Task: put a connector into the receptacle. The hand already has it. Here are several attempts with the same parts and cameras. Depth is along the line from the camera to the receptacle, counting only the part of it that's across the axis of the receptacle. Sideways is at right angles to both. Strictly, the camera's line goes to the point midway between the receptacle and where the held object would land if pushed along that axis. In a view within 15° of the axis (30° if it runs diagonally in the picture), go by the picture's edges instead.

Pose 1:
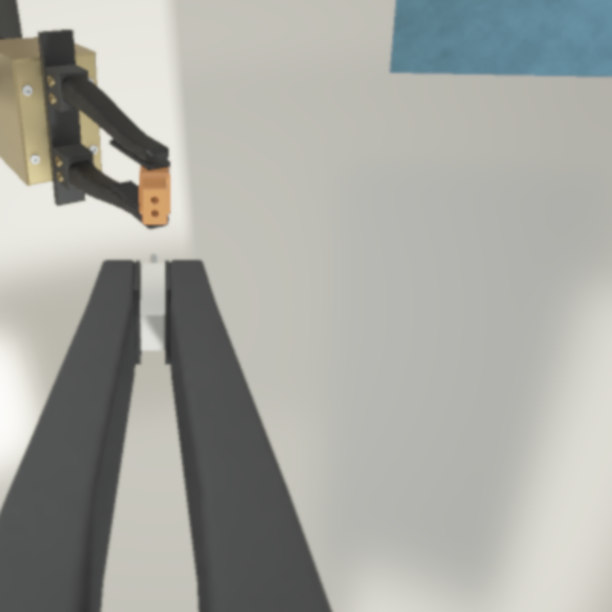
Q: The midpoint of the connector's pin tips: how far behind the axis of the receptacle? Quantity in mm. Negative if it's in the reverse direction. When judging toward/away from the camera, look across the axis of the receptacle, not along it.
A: 0.0
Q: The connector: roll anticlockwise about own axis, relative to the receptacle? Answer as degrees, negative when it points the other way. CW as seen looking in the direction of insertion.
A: 0
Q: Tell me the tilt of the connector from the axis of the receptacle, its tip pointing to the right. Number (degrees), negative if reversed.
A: 0
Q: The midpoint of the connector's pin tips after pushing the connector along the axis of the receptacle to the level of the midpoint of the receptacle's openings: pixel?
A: (154, 207)
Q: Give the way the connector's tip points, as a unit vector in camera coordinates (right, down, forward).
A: [0.00, -0.53, 0.85]
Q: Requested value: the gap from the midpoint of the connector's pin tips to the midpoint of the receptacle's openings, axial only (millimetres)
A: 43.2 mm

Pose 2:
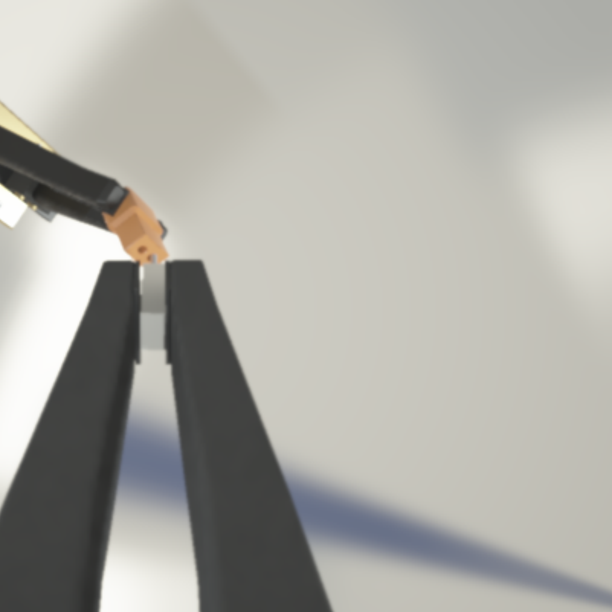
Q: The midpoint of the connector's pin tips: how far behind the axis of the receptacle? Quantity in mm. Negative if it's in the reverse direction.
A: -1.3
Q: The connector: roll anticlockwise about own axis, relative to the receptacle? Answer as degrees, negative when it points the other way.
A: -39
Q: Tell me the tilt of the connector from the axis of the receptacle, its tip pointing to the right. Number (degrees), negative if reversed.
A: +12
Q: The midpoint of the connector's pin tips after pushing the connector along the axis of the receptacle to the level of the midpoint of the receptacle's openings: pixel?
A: (147, 250)
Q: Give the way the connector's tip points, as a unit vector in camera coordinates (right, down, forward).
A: [0.00, -0.53, 0.85]
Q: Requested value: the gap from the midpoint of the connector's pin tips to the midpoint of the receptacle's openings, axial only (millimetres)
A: 6.3 mm

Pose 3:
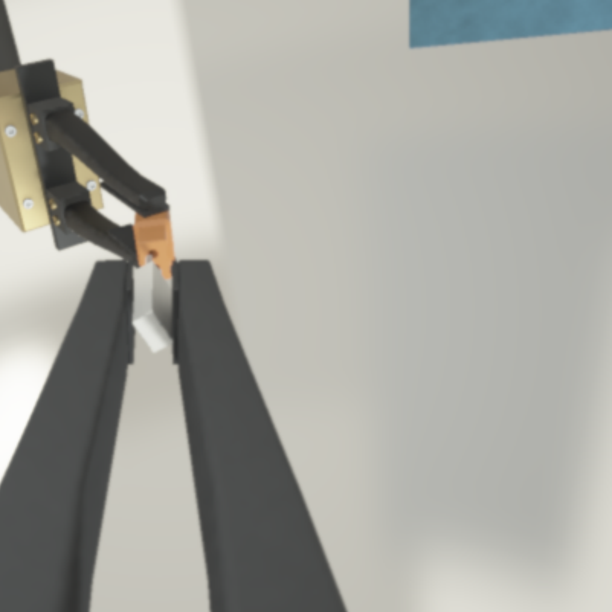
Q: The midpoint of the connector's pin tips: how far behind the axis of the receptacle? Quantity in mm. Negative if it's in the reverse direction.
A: -1.5
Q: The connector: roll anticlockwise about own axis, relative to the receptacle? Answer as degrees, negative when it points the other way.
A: +24
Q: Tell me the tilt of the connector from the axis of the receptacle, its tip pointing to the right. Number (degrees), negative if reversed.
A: 0
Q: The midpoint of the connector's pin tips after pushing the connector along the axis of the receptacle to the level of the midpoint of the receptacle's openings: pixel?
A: (153, 257)
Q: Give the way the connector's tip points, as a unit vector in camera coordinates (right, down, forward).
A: [0.00, -0.53, 0.85]
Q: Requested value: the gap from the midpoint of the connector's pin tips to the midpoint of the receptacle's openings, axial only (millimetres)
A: 4.5 mm

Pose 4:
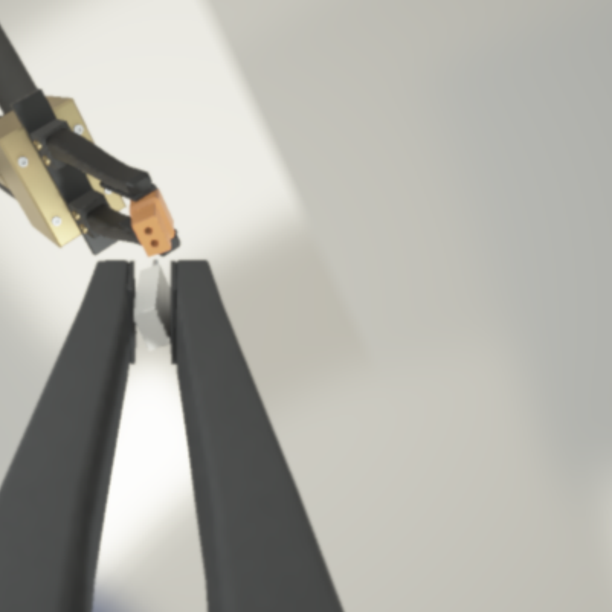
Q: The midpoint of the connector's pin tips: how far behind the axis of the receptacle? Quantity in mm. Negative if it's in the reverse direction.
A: -2.6
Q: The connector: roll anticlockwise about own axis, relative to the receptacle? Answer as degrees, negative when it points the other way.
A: -2
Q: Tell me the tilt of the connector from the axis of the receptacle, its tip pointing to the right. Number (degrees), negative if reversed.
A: +3
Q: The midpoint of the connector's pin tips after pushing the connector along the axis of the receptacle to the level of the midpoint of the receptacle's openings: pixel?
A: (158, 230)
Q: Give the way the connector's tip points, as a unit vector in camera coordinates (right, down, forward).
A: [0.05, -0.47, 0.88]
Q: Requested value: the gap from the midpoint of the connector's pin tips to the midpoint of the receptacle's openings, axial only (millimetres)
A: 27.4 mm

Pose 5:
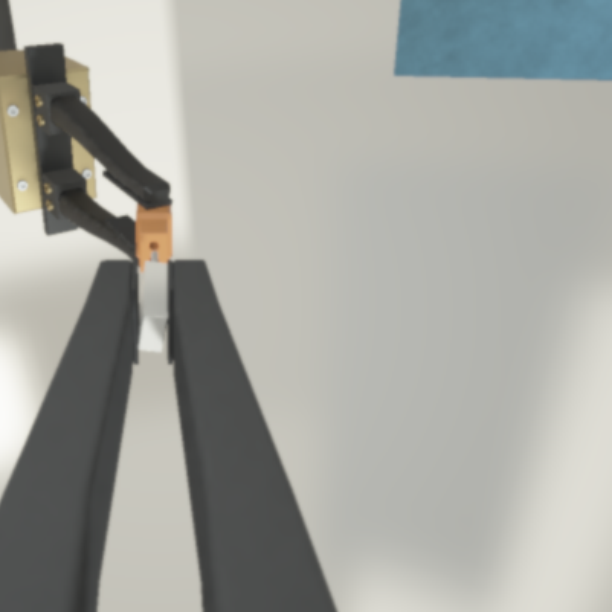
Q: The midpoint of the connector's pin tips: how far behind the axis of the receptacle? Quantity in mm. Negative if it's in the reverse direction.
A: -1.3
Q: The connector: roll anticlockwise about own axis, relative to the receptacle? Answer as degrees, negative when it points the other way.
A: -9
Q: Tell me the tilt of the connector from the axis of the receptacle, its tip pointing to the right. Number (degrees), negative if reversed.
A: 0
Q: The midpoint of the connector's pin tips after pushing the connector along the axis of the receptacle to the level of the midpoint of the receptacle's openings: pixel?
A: (153, 249)
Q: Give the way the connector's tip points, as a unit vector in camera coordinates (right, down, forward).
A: [0.00, -0.56, 0.83]
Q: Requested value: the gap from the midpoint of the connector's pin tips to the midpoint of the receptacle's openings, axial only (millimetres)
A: 7.6 mm

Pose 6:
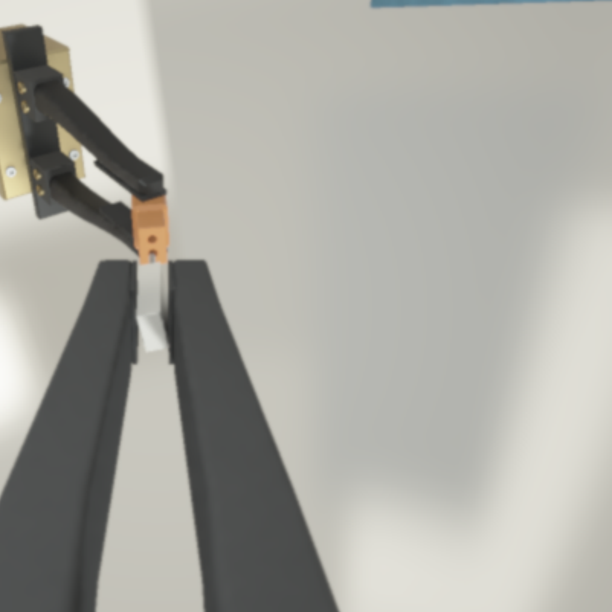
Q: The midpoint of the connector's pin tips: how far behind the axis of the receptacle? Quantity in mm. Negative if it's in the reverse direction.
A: -1.3
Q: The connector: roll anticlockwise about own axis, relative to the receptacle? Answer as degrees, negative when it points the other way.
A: +9
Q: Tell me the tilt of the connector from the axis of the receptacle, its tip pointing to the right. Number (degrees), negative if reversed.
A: +3
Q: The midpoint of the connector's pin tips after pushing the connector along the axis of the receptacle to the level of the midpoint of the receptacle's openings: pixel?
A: (151, 243)
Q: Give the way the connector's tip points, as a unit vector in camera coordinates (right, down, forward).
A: [0.00, -0.53, 0.85]
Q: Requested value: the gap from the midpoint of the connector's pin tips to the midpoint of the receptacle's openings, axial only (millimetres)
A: 12.2 mm

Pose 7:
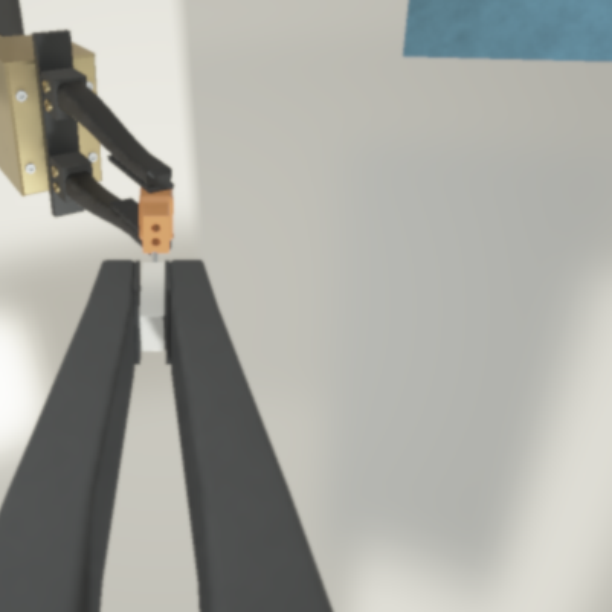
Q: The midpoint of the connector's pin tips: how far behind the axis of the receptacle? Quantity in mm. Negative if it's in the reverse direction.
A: -1.4
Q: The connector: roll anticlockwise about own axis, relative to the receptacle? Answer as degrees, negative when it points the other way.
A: +2
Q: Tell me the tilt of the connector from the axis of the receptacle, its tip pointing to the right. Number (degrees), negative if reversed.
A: 0
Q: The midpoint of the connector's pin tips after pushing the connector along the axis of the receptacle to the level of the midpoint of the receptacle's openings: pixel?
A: (155, 231)
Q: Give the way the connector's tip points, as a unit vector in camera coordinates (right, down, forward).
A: [0.01, -0.56, 0.83]
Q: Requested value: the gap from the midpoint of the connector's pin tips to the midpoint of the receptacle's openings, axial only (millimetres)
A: 20.1 mm

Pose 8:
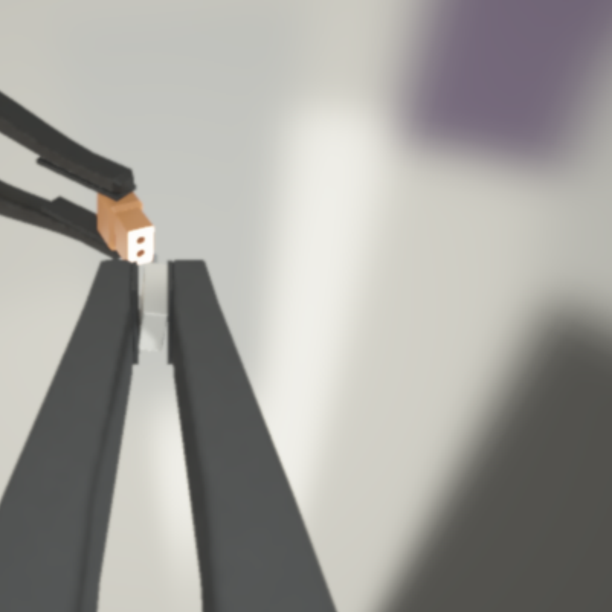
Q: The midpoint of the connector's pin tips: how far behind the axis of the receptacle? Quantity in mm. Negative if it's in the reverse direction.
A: -0.3
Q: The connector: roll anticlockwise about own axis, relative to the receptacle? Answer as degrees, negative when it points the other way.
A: -8
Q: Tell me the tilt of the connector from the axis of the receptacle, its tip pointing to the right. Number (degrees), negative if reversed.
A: +16
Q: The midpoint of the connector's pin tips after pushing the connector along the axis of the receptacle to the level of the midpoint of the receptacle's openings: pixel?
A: (140, 246)
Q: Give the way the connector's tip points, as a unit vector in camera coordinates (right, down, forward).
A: [0.00, -0.53, 0.85]
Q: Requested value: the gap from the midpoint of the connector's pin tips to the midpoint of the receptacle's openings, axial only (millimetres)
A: 9.7 mm
